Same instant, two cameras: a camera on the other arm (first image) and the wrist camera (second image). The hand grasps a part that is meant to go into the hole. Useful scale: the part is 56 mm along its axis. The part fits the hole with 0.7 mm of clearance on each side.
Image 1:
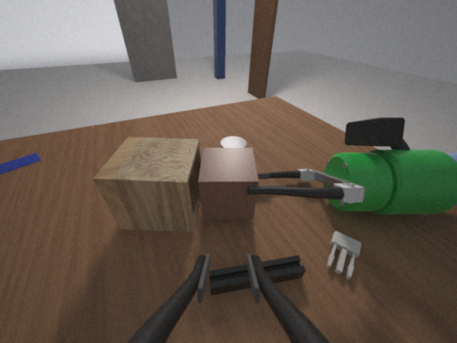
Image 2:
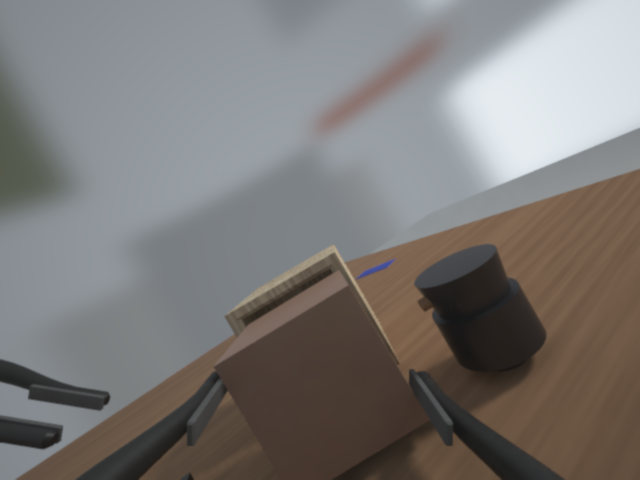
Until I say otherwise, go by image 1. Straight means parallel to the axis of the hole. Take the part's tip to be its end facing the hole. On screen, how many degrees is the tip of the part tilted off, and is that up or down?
3°, down
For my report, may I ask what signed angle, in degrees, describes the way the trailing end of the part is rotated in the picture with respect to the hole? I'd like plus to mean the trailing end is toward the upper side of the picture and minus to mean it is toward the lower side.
+3°
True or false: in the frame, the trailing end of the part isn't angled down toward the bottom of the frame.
True
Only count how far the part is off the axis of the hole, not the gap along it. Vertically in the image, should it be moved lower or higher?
Lower
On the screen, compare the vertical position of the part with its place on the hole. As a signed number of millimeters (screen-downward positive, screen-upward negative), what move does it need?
+2 mm
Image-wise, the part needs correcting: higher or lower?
Lower
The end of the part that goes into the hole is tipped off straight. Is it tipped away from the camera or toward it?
toward
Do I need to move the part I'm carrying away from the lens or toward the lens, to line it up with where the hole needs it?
I need to move it toward the lens.
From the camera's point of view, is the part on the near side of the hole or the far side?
The far side.
